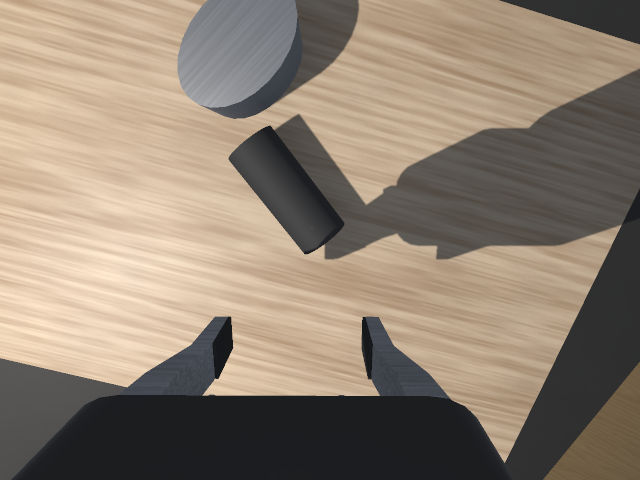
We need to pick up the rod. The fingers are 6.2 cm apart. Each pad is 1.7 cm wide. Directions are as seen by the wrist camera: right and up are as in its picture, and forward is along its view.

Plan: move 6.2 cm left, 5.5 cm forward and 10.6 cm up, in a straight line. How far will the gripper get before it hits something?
About 7.2 cm

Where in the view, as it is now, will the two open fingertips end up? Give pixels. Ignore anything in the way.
(159, 144) and (255, 144)

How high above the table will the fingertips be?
-0.5 cm
